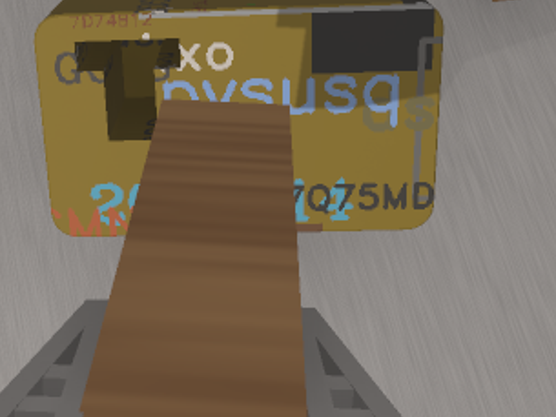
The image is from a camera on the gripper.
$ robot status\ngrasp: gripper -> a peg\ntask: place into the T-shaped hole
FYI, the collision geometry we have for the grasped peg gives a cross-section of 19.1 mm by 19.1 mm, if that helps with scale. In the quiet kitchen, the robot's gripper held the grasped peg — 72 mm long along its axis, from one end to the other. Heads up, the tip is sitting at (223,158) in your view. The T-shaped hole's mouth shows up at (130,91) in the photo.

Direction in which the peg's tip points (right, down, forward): [0.08, -0.45, 0.89]
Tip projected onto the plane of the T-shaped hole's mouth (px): (223,97)
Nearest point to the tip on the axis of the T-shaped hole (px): (108,150)

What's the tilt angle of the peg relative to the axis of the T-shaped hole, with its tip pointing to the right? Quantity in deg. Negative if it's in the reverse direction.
1

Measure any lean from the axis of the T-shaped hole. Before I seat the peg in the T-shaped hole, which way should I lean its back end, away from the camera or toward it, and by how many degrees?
Toward the camera, by 7 degrees.

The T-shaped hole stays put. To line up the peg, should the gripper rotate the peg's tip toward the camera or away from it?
Rotate the tip 7° away from the camera.

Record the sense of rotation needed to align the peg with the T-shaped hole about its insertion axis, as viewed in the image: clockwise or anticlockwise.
anticlockwise

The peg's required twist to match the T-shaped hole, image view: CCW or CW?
CCW

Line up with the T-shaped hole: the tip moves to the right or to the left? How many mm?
Left, 18 mm

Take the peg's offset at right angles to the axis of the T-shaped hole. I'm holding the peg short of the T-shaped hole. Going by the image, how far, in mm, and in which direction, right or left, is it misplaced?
18 mm, right
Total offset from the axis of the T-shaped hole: 18 mm
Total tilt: 7°
